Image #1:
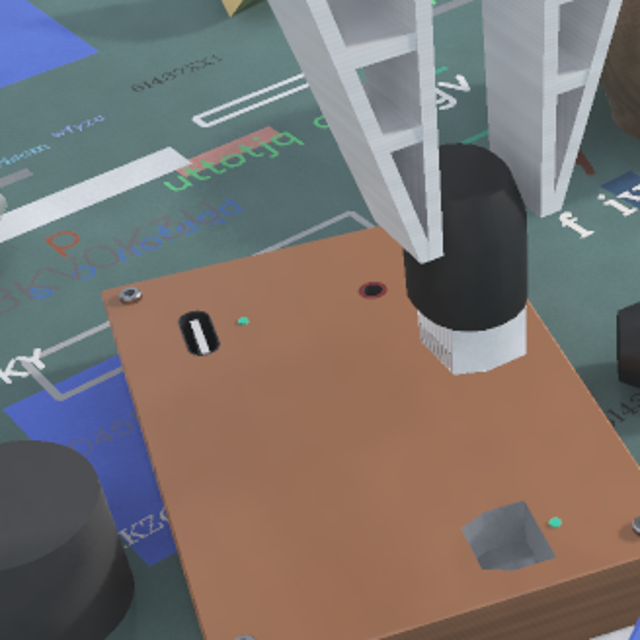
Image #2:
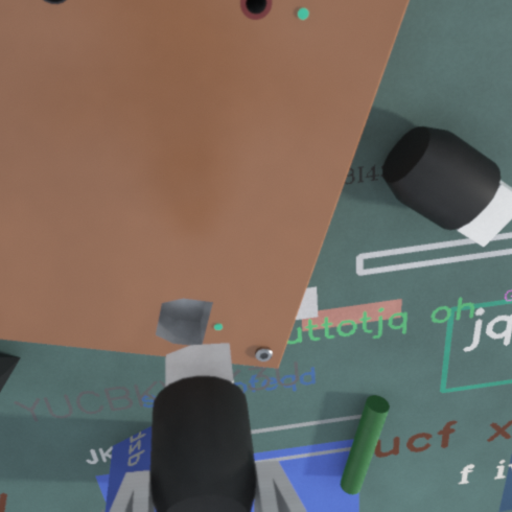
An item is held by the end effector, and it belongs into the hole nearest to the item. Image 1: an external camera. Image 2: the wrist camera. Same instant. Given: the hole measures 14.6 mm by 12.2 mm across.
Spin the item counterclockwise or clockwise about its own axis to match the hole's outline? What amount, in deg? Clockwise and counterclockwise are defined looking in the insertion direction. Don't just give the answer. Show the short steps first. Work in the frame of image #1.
Across its tip, its midline runs from (437, 358) to (500, 331)
Matched to the hole, that would run from (433, 353) to (504, 335)
So it's rolled about 13° counterclockwise
=> 13 deg clockwise
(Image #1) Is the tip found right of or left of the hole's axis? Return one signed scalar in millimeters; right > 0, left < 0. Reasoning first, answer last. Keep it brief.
Tip at (469, 344), hole at (505, 538)
Gap along the axis ≈ 29.9 mm
Pushed straight in, it lands at (479, 485)
Its miss has a component of 22.6 px left
Scale that way ≈ 5.92 px/mm
Offset = 22.6 / 5.92 = 3.8 mm
=> -3.8
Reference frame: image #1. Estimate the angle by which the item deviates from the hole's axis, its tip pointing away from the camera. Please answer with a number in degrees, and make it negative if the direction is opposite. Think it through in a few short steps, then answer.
Tip at (469, 344)
30 mm back along its center line: (460, 173)
If it were straight, that would be at (456, 170)
The difference has a component of 3.0 px closer to the camera
At about 3.81 px/mm, that's 3.0 / 3.81 = 0.8 mm
Its tail end leans asin(0.8 / 30) = 2° that way, so its tip points farther from the camera
=> 2
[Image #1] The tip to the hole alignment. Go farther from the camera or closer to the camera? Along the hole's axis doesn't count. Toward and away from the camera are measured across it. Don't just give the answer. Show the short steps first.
Image #1: tip at (469, 344), hole at (505, 538)
Image #2: tip at (198, 370), hole at (183, 322)
Let g be the gap along the axis, d the offset away from image #1's camera, and s the offset to the right in image #1
s ≈ -3.8 mm
In image #1 it looks 30.3 mm out along the axis: 0.7 g + 0.71 d + 0.01 s = 30.3
In image #2 it looks 9.3 mm out along the axis: 0.65 g - 0.67 d + 0.36 s = 9.3
Solving: g = 30.0 mm, d = 13.2 mm
=> closer
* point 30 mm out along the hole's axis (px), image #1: (497, 397)
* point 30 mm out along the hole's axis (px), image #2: (184, 419)
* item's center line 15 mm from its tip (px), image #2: (201, 437)
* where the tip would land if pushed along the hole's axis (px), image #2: (194, 278)
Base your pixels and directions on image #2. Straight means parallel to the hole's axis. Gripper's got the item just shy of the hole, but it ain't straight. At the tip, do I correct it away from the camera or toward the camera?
Away
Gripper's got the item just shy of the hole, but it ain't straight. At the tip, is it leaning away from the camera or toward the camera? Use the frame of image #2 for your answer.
Toward
